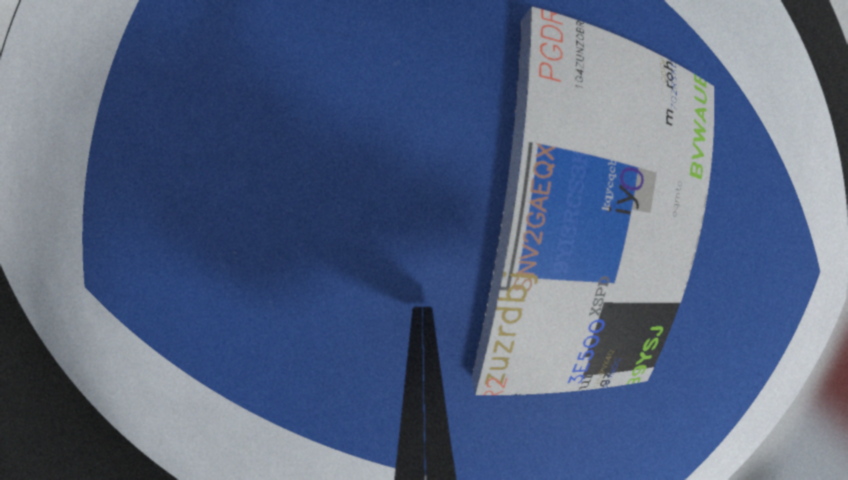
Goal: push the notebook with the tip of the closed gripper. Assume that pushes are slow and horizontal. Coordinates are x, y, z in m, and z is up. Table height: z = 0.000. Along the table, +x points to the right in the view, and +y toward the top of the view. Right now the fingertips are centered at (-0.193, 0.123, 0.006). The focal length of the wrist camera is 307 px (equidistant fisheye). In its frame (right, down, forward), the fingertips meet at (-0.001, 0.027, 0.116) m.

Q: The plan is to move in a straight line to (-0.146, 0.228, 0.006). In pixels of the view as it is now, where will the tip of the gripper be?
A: (547, 37)

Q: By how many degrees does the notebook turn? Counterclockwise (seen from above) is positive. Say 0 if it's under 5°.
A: -7

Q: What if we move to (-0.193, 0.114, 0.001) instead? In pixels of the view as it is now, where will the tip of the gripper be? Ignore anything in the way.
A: (421, 323)

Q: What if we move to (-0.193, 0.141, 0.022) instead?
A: (422, 281)
